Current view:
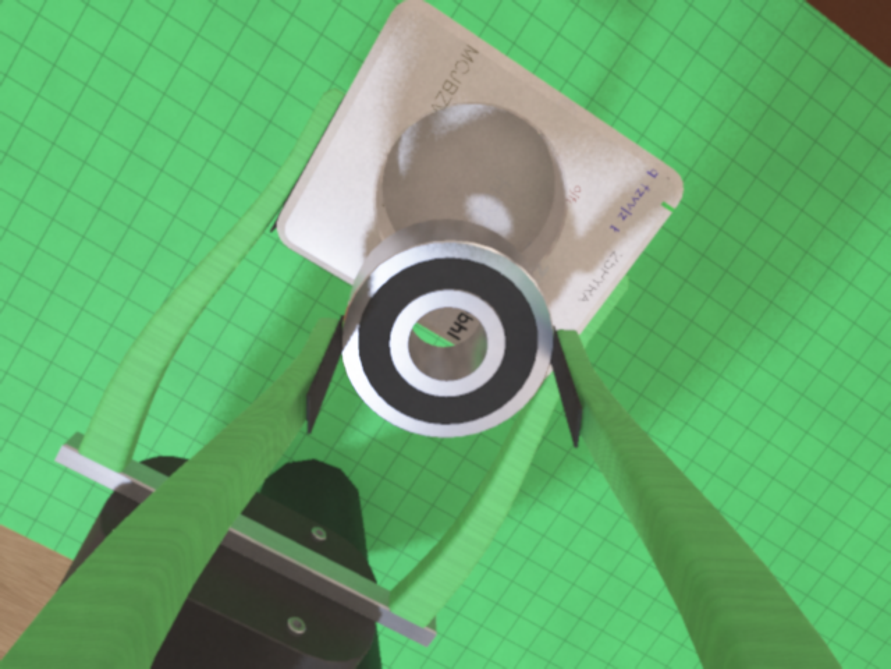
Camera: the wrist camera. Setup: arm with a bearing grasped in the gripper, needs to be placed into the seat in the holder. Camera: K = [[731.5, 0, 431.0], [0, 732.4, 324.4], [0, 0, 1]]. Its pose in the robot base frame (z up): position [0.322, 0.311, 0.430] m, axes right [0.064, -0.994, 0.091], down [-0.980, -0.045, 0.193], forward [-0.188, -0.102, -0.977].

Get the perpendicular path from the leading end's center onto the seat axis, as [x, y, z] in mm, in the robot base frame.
[20.8, -3.6, 4.2]
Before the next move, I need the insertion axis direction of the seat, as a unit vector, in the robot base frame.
[0.18, -0.10, -0.98]
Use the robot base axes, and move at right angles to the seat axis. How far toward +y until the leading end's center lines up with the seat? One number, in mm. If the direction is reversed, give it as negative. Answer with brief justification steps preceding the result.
Move to the right ≈ 6.1 mm, along [0.10, -0.99, 0.12]
Move further from the camera ≈ -20.6 mm, along [-0.98, -0.12, -0.17]
y: 6.1 × -0.99 + -20.6 × -0.12 = -3.6 mm
Answer: -3.6
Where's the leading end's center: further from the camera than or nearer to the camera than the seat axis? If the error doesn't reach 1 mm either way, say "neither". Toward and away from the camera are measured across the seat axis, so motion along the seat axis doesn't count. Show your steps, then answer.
Leading end at [444, 313], seat at [470, 203]
Gap along the axis ≈ 12.7 mm
Pushed straight in, it lands at [445, 294]
Its miss has a component of 89.8 px further from the camera
Scale that way ≈ 4.35 px/mm
Offset = 89.8 / 4.35 = 20.6 mm
Answer: Further
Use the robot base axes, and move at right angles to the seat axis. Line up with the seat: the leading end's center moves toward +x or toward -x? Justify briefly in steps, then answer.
Move to the right ≈ 6.1 mm, along [0.10, -0.99, 0.12]
Move further from the camera ≈ -20.6 mm, along [-0.98, -0.12, -0.17]
x: 6.1 × 0.1 + -20.6 × -0.98 = 20.8 mm
Answer: +x
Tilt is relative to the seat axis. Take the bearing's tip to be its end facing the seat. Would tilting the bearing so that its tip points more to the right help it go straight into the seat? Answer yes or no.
yes
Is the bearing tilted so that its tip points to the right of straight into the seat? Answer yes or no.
no
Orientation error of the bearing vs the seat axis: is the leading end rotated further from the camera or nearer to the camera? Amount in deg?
0°
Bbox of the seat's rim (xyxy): [376, 105, 565, 293]
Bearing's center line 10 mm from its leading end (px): [446, 330]
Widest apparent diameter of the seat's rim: 191 px
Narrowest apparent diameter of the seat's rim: 187 px
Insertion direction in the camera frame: [0.03, -0.36, 0.93]
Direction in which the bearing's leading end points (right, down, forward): [-0.02, -0.36, 0.93]
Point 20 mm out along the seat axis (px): [472, 224]
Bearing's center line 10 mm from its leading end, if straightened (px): [444, 330]
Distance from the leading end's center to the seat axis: 21.5 mm
